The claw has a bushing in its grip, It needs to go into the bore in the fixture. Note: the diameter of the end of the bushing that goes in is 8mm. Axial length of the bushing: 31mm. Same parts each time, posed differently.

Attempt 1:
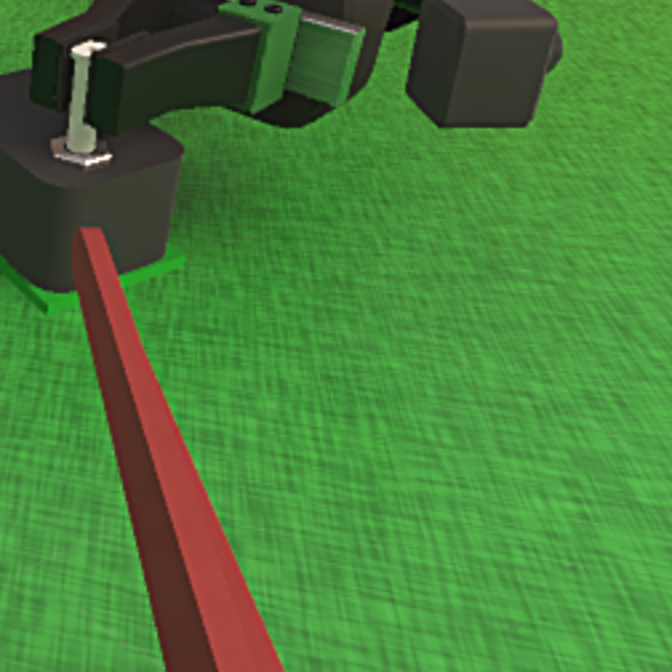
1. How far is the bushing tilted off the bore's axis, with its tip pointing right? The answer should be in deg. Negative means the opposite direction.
0

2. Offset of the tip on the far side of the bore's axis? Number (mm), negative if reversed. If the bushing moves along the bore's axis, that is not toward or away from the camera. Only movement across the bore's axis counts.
0.0
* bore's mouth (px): (80, 147)

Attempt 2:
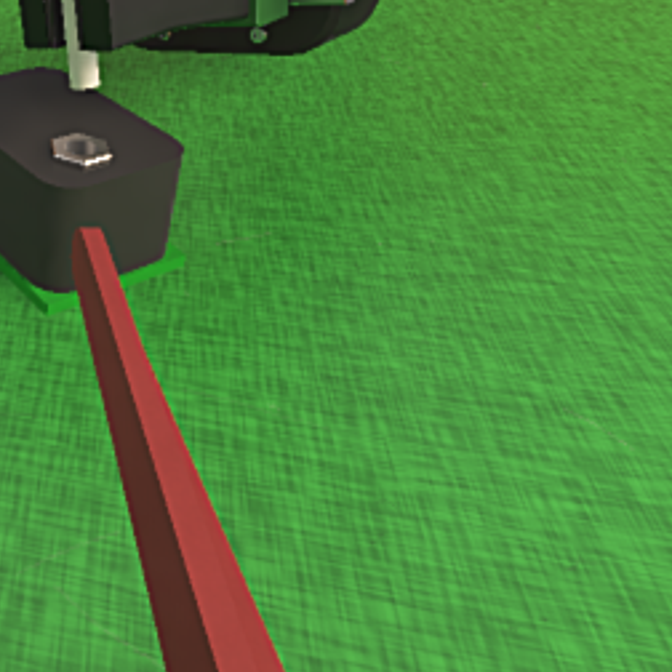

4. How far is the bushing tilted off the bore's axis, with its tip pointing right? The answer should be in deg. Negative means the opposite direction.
11

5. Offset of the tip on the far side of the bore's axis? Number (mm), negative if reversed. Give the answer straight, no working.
0.4
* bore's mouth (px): (80, 147)

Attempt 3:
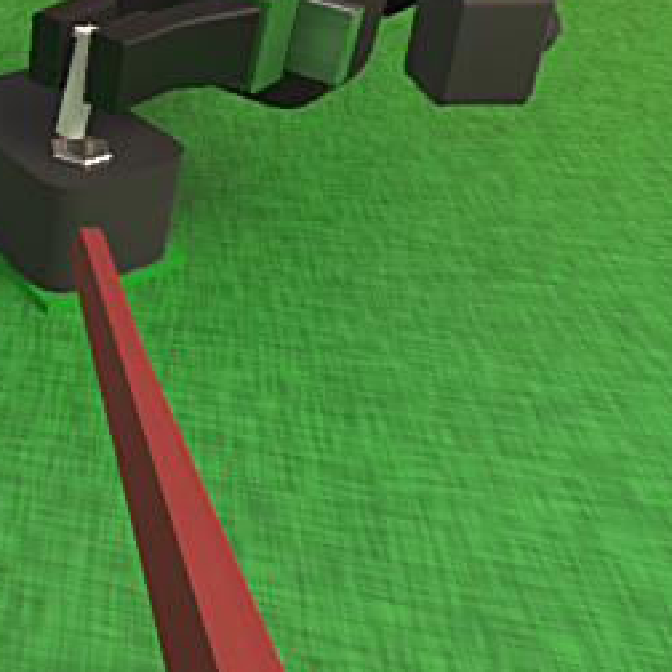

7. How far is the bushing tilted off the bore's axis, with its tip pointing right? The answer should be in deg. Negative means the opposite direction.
-7

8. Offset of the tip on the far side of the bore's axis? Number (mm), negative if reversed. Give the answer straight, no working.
0.1
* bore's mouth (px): (80, 147)

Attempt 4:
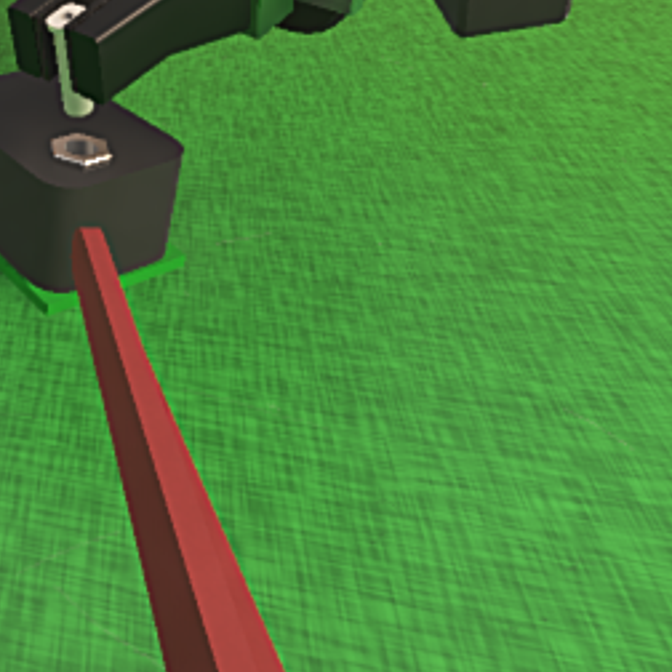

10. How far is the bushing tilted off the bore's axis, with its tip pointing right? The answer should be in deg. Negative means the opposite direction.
10

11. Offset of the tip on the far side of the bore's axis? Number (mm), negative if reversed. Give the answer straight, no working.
-2.4
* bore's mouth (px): (80, 147)

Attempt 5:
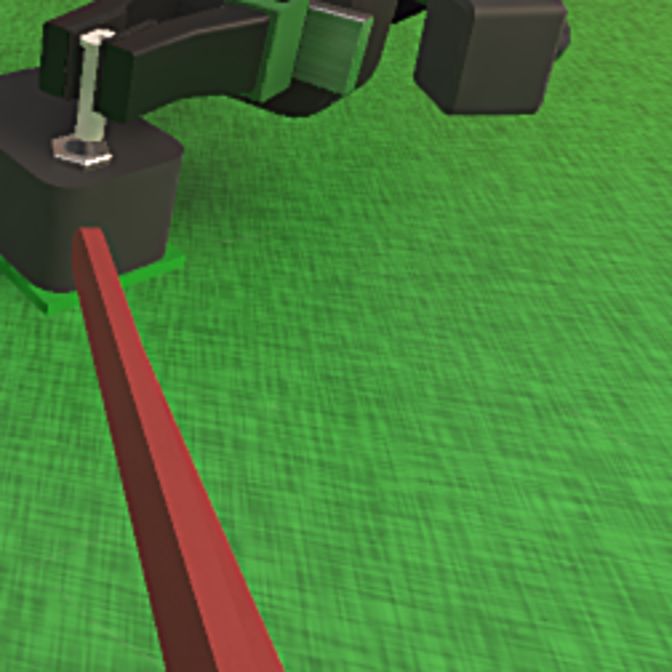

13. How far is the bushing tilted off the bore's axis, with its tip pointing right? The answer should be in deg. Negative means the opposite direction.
0

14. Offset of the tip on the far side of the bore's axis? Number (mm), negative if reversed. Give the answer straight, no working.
3.0
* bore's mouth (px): (80, 147)
